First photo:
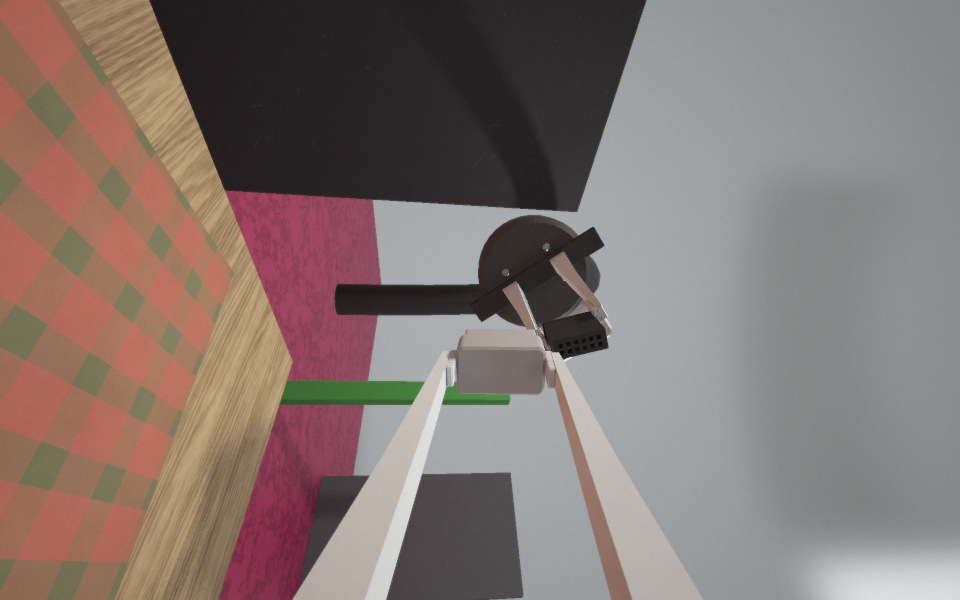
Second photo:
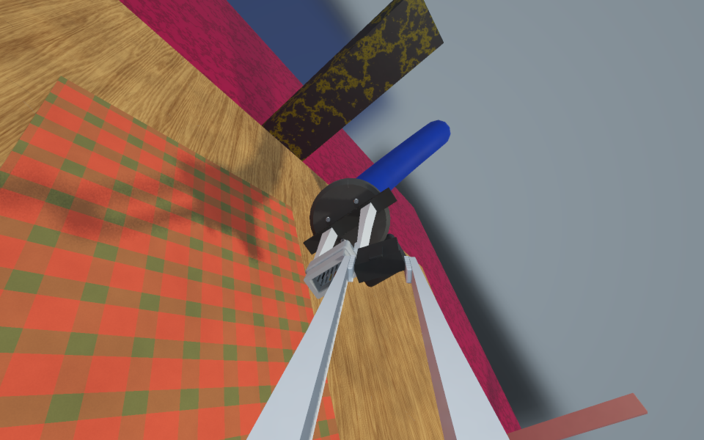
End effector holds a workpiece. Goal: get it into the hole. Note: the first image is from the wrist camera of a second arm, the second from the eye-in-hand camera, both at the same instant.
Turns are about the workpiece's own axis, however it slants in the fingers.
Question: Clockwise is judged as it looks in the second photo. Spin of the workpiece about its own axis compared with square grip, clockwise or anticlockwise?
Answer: anticlockwise
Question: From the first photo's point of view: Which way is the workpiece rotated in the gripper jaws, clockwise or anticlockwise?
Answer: clockwise
